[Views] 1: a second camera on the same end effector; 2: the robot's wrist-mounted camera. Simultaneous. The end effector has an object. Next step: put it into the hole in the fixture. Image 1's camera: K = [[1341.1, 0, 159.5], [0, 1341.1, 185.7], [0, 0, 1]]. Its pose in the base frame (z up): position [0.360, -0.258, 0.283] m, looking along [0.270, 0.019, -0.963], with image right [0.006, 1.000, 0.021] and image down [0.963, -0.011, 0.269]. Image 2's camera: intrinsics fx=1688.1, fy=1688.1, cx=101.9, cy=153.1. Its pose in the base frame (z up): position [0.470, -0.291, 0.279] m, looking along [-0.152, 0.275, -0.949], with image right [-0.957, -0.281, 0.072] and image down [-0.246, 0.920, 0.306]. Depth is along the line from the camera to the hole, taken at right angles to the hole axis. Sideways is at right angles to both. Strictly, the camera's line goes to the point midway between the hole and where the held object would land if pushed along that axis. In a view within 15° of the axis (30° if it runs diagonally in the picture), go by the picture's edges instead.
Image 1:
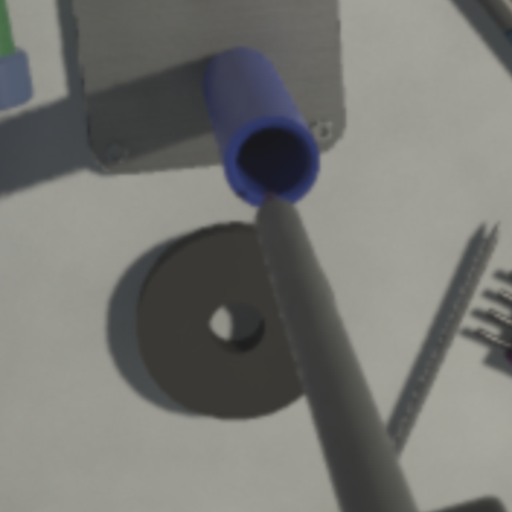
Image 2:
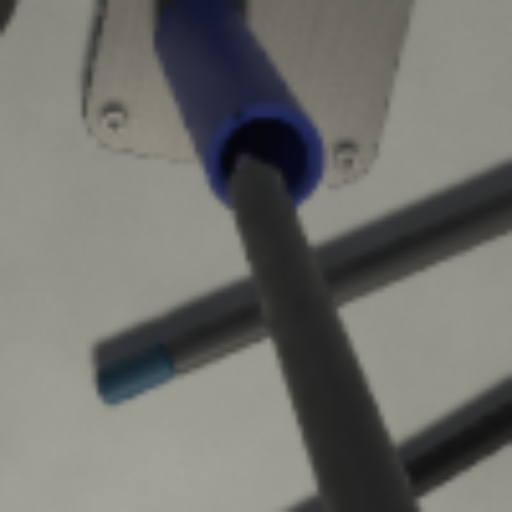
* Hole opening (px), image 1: [271, 163]
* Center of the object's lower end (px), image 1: [267, 191]
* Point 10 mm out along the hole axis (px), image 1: [278, 179]
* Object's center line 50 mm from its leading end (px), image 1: [309, 313]
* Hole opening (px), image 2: [265, 161]
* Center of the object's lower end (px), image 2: [242, 153]
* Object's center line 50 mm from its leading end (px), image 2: [297, 305]
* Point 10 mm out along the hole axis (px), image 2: [278, 185]
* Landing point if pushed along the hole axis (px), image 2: [238, 146]
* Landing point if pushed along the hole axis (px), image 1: [265, 186]
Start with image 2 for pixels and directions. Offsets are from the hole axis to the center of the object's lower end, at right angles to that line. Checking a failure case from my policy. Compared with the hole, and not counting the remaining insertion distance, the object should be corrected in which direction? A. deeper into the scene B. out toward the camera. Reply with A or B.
A
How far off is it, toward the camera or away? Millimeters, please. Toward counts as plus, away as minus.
+3.5 mm
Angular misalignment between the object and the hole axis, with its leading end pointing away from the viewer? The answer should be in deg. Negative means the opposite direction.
1.1
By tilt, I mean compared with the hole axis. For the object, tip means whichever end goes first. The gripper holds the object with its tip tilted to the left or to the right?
The tip is tilted to the right.
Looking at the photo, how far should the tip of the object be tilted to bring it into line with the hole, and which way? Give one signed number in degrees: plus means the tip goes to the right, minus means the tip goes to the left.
-2.0°
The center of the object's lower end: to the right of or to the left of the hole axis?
Left
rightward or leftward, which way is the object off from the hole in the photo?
leftward
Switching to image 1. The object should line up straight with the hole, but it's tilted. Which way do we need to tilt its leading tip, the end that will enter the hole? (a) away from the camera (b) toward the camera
a
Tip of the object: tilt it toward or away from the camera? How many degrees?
Away, 2.3°
